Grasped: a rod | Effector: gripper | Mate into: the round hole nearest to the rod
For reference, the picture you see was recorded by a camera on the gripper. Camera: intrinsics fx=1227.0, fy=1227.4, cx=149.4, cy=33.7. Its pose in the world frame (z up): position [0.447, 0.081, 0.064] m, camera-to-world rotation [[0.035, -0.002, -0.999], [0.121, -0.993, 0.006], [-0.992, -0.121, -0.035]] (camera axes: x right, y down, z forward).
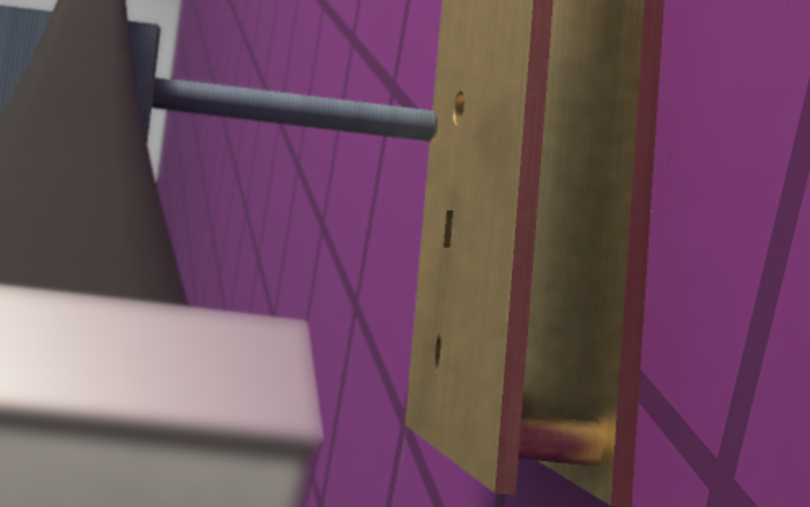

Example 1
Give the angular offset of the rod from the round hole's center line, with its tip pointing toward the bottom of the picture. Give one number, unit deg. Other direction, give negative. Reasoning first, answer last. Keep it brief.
Tip at (434, 126)
50 mm back along its center line: (55, 81)
If it were straight, that would be at (55, 81)
The difference has a component of 0.0 px toward the bottom of the picture
At about 7.72 px/mm, that's 0.0 / 7.72 = 0.0 mm
Its rear end leans asin(0.0 / 50) = 0° that way
=> 0
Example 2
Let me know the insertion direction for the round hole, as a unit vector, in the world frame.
[0.00, 0.00, -1.00]
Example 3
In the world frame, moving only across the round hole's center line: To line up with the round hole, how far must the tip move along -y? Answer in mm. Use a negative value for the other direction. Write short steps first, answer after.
Move toward the bottom of the picture ≈ -2.9 mm, along [0.03, -1.00, 0.00]
Move to the far side ≈ 4.5 mm, along [-1.00, -0.03, 0.00]
y: -2.9 × -1.0 + 4.5 × -0.03 = 2.8 mm
=> -2.8
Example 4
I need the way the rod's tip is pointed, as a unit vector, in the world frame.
[0.00, 0.00, -1.00]
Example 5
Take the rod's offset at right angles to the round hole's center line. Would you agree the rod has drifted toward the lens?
Yes
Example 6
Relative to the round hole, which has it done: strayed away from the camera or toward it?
toward
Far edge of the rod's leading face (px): (431, 126)
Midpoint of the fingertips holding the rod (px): (87, 68)
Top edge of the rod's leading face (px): (435, 115)
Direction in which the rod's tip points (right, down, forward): [0.99, 0.12, 0.03]
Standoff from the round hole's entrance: 4.2 mm
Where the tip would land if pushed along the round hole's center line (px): (466, 130)
